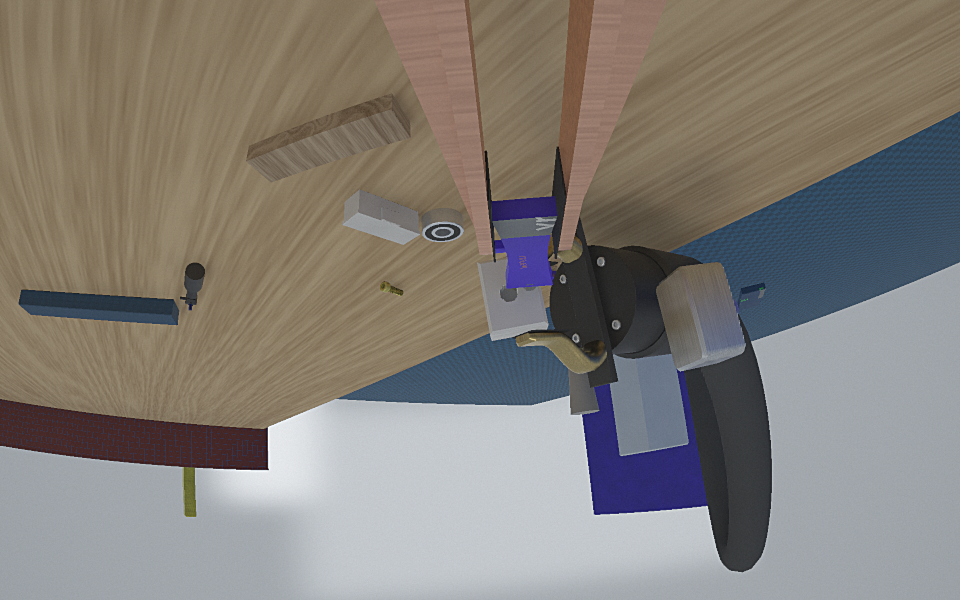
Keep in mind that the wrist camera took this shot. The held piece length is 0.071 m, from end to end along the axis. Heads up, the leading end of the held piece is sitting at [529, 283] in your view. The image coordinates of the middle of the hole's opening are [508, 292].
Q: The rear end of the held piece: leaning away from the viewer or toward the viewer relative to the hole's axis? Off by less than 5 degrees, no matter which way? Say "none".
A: none
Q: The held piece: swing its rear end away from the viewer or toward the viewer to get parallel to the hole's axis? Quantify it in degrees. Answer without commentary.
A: 3 degrees toward
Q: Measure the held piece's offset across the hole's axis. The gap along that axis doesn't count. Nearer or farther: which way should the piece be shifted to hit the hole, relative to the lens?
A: Nearer
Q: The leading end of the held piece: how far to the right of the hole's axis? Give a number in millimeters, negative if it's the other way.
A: 9
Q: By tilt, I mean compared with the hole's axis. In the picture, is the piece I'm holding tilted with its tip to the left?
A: No
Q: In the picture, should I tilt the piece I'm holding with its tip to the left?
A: Yes
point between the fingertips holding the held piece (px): [523, 238]
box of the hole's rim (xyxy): [500, 284, 517, 301]
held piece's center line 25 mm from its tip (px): [527, 263]
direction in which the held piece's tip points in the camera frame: [0.12, 0.29, 0.95]
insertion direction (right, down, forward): [0.07, 0.24, 0.97]
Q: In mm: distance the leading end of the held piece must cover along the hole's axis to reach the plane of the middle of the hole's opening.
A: Can't tell exactly from nearly end-on: roughly 0 to 19 mm. A look from the side would settle it.
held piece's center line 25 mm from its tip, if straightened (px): [531, 266]
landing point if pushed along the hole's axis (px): [529, 284]
